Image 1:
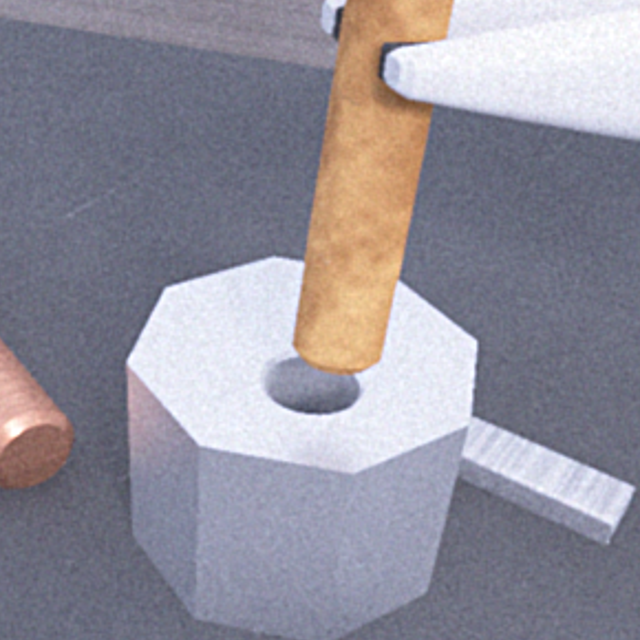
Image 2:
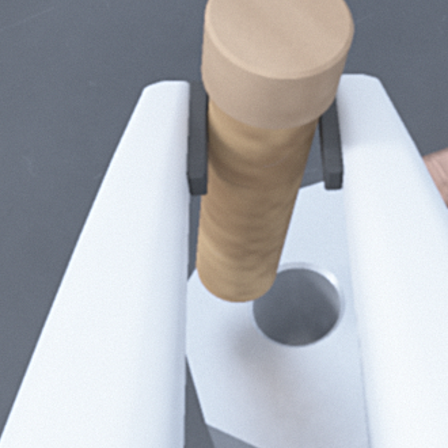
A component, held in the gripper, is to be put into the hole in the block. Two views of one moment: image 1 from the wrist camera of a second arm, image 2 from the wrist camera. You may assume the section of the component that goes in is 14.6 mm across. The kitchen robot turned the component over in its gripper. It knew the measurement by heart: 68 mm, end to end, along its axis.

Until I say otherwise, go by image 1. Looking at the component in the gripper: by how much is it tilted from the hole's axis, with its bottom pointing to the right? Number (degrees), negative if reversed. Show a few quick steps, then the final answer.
Bottom at (334, 360)
50 mm back along its center line: (394, 29)
If it were straight, that would be at (376, 47)
The difference has a component of 16.7 px to the right
At about 7.55 px/mm, that's 16.7 / 7.55 = 2.2 mm
Its top leans asin(2.2 / 50) = 3° that way, so its bottom points to the left
Answer: -3

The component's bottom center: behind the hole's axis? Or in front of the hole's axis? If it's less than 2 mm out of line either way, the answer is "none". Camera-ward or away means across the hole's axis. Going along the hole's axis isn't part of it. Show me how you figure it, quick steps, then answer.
Image 1: bottom at (334, 360), hole at (312, 381)
Image 2: bottom at (236, 269), hole at (296, 303)
Let g be the gap along the axis, d the offset away from image 1's camera, and s the offset to the right in image 1
s ≈ 3.3 mm
In image 1 it looks 3.6 mm out along the axis: 0.79 g + 0.61 d - 0.01 s = 3.6
In image 2 it looks -10.0 mm across the axis (right is positive): 0.89 d - 0.46 s = -10.0
Solving: g = 12.0 mm, d = -9.5 mm
Answer: in front

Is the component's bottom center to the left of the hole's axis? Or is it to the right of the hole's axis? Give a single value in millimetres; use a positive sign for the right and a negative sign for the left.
3.3

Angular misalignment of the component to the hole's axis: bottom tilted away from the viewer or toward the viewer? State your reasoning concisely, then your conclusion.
If it were straight, the component would be seen about 54° from end-on
It's seen about 67° from end-on
Its top leans 67 - 54 = 13° away from the viewer, so its bottom points toward the viewer
Answer: toward

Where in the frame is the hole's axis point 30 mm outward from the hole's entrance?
(330, 228)

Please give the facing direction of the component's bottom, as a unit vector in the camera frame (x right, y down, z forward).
[-0.14, 0.87, 0.47]

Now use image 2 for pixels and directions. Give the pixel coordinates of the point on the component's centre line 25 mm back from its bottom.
(248, 201)

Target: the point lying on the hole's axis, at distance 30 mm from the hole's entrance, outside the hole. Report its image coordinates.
(283, 209)

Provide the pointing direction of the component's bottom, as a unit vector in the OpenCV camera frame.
[-0.11, 0.55, 0.83]

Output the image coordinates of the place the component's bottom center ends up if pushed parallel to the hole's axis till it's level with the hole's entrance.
(243, 303)

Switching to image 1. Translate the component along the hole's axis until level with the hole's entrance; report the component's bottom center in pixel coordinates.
(327, 418)
